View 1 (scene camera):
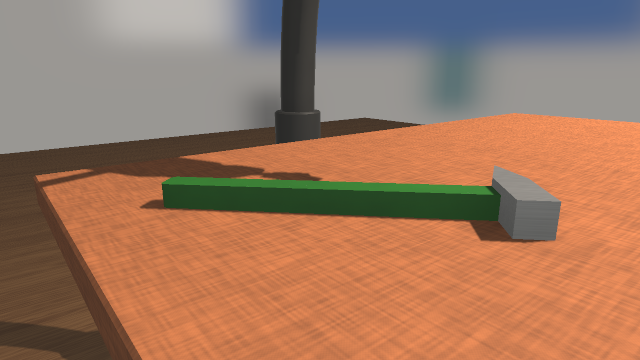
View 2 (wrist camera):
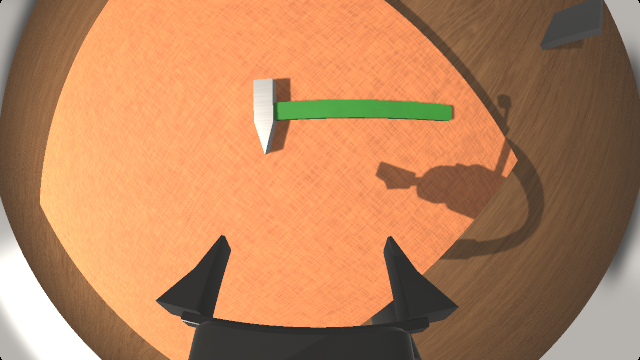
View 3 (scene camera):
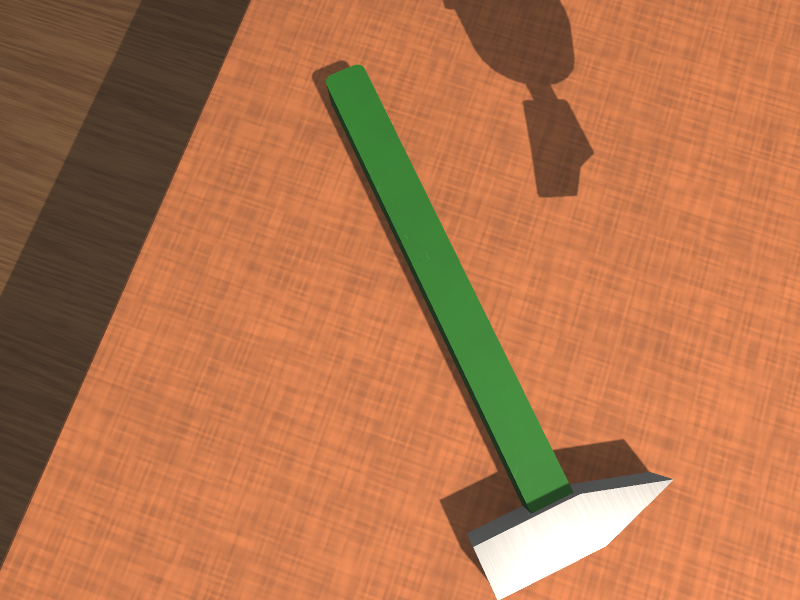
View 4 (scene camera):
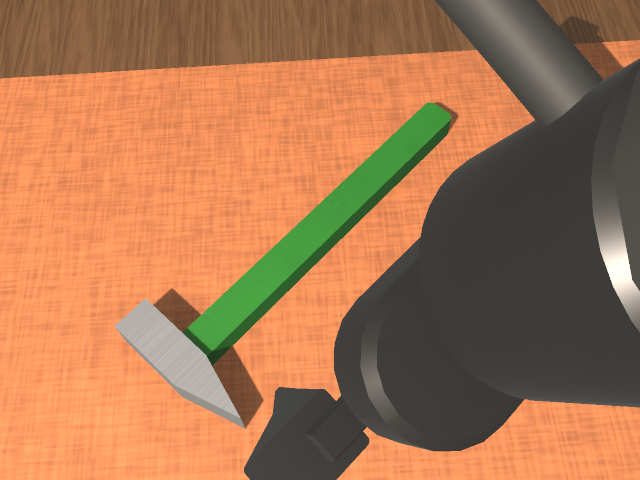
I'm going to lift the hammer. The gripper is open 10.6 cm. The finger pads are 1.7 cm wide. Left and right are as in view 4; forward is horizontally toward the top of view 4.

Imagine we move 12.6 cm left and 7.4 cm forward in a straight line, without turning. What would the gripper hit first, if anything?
Nothing
